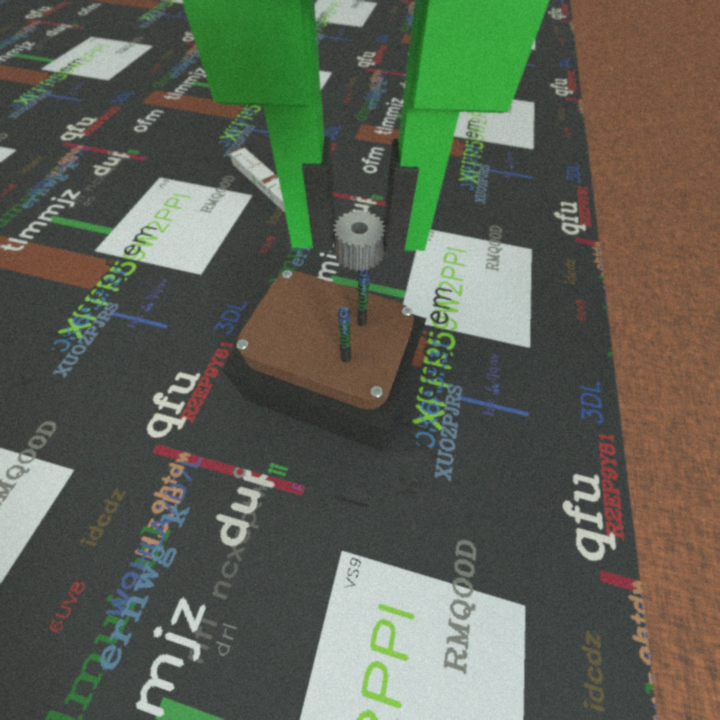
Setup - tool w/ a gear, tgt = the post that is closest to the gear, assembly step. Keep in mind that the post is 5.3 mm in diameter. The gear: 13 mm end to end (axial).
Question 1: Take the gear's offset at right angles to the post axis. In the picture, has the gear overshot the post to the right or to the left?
It has overshot to the left.
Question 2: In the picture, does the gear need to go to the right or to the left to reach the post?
It needs to go to the right.
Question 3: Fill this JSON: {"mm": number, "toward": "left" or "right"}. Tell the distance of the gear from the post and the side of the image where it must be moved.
{"mm": 2.5, "toward": "right"}
